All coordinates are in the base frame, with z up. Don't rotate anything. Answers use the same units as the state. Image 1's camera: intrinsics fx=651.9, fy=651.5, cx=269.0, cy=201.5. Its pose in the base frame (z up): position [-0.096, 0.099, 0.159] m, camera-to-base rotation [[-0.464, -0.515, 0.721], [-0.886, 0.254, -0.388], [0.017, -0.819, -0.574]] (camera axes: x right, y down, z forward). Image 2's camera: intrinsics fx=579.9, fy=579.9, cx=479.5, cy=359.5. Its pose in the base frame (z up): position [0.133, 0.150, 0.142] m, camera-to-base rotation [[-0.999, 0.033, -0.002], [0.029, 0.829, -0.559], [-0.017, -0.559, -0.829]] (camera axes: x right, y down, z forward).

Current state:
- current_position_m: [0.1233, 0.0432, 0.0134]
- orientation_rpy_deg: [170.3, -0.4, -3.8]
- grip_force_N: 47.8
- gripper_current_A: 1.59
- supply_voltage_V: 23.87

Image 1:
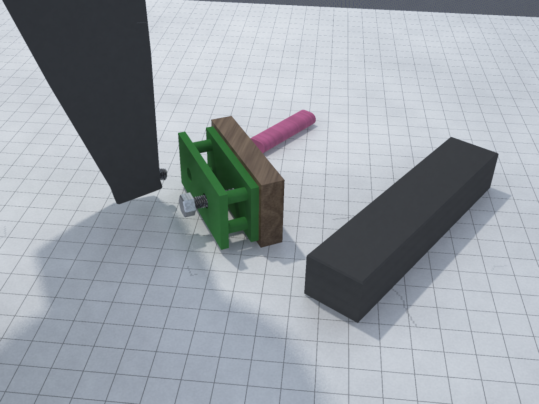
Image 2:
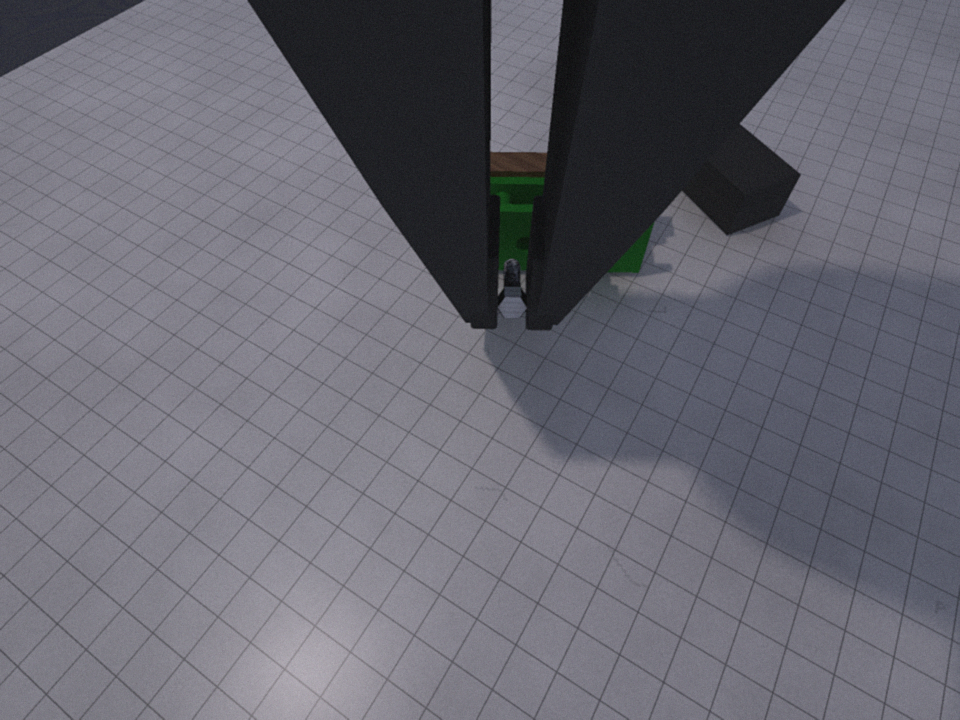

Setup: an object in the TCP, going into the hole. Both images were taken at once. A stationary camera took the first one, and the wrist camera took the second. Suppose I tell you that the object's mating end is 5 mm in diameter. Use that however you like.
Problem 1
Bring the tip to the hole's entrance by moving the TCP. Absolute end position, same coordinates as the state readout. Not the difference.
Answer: [0.1185, 0.0346, 0.0135]

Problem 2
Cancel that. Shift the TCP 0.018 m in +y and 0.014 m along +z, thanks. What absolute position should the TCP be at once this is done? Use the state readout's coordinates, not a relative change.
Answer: [0.1233, 0.0612, 0.0274]

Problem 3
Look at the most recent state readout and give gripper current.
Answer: 1.59 A
